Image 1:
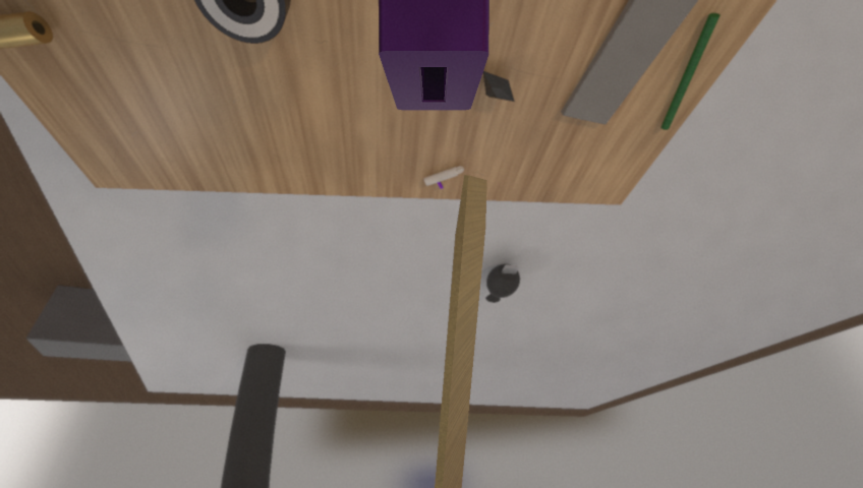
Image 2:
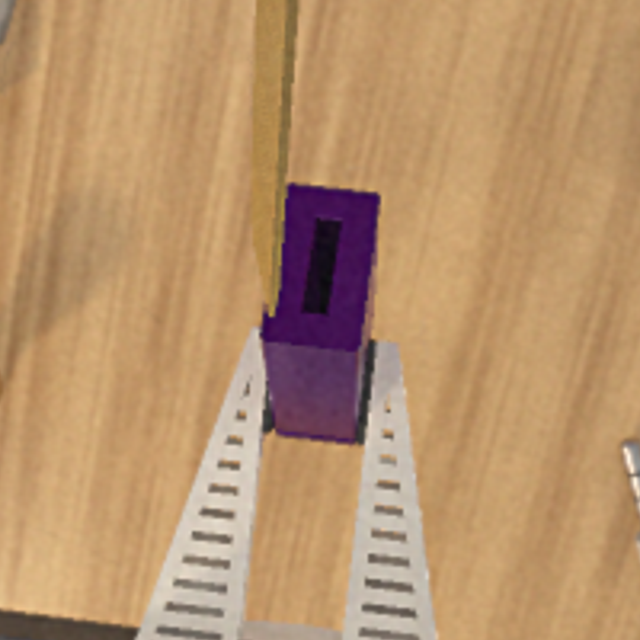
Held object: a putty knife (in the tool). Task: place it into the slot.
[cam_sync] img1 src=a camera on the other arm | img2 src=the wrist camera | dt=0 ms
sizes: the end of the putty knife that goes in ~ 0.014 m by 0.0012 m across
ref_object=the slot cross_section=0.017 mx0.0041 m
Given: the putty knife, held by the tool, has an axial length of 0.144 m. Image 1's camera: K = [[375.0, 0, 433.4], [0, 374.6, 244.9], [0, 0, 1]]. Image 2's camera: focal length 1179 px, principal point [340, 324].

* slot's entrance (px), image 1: [433, 86]
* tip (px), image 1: [476, 177]
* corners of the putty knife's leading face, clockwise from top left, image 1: [464, 175], [468, 175], [487, 180], [483, 179]
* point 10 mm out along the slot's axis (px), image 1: [433, 143]
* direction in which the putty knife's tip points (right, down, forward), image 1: [0.07, -0.99, -0.14]
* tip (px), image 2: [263, 279]
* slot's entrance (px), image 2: [321, 264]
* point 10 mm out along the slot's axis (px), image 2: [320, 234]
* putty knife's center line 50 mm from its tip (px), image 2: [273, 40]
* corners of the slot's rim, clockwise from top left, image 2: [316, 217], [341, 219], [327, 314], [301, 311]
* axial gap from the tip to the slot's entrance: 17.5 mm
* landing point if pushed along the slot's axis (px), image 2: [269, 330]
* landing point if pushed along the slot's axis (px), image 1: [477, 57]
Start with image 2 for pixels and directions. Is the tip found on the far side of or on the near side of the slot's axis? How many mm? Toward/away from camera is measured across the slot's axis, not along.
near side, 10.7 mm
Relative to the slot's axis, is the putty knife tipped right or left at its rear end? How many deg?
right, 4.9 degrees
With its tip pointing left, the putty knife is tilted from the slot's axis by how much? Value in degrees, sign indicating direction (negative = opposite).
4.9
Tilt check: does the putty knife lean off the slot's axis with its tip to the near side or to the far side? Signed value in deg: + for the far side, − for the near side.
-3.1
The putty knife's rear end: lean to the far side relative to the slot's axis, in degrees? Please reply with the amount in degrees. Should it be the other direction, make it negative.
3.1
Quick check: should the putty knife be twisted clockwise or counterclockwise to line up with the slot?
clockwise
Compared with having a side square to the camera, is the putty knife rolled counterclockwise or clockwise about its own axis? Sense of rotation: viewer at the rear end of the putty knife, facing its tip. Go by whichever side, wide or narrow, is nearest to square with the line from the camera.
counterclockwise
